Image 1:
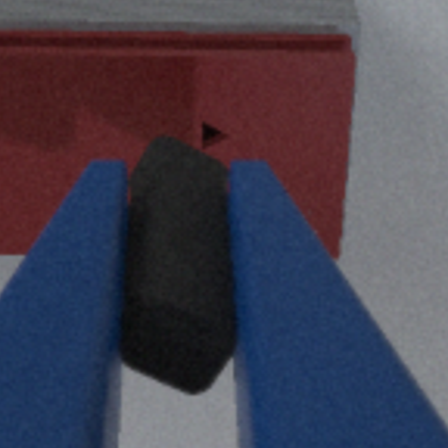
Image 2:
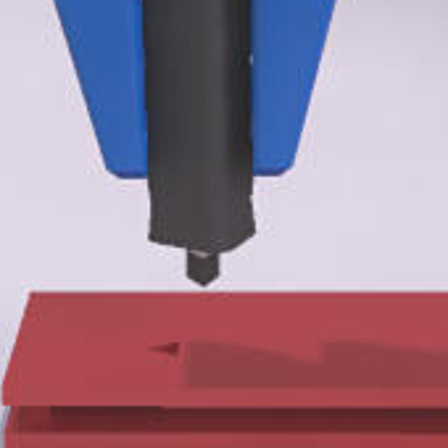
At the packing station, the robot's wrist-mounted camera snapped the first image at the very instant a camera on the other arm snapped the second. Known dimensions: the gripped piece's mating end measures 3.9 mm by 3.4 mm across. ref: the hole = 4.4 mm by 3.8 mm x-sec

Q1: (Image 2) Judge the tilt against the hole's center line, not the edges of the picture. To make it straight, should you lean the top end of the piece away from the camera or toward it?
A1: away

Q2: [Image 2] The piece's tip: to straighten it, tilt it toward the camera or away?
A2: Toward, by 3°.

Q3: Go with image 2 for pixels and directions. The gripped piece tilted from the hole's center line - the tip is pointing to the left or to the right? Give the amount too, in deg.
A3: right, 1 deg

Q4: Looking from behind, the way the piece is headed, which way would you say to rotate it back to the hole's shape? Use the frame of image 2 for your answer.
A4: Counterclockwise.

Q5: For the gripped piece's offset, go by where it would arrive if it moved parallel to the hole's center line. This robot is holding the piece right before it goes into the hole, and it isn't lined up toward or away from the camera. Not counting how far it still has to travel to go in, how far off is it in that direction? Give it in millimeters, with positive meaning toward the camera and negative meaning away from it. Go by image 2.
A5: +1.7 mm

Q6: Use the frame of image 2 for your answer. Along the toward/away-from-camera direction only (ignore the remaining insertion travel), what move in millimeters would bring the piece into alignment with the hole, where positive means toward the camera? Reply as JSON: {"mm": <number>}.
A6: {"mm": -1.7}

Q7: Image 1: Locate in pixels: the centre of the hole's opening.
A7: (211, 136)

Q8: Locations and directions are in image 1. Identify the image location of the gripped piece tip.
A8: (178, 158)

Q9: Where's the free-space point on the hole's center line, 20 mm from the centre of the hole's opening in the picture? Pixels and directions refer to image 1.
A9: (212, 216)

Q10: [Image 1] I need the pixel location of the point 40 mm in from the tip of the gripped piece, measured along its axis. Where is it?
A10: (178, 343)

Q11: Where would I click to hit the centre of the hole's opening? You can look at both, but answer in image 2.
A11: (167, 348)

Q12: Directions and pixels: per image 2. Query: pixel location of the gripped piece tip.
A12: (203, 280)

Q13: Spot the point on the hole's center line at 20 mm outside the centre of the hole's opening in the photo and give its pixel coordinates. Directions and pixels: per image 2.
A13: (165, 184)

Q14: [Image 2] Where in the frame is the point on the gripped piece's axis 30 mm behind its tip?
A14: (196, 18)

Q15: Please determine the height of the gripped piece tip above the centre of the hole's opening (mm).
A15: 9.1 mm

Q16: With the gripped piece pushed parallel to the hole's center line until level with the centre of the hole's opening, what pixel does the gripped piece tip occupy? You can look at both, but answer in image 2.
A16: (203, 354)

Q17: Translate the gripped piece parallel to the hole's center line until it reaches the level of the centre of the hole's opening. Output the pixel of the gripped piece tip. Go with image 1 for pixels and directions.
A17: (179, 124)

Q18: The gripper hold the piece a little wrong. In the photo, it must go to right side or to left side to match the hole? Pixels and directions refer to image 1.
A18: Right side

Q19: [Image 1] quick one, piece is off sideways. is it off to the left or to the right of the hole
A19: to the left
